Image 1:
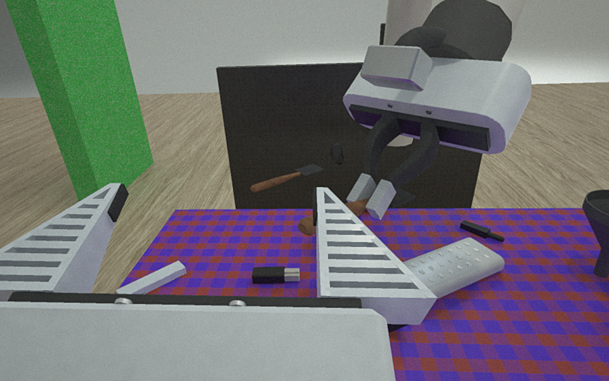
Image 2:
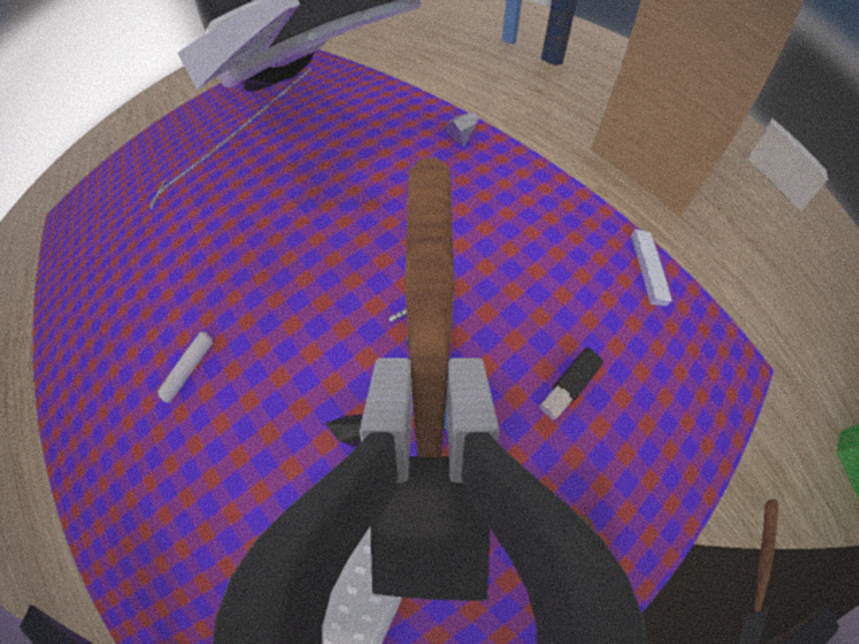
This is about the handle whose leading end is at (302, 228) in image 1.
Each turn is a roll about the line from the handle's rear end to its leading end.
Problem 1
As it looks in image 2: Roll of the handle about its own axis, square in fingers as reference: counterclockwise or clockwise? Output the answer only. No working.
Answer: Counterclockwise
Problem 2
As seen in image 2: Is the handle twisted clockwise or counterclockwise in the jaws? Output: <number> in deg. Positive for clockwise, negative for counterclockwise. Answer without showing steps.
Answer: -8
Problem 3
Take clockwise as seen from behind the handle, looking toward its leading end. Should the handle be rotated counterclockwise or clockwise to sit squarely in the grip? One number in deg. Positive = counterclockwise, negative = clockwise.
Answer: -8
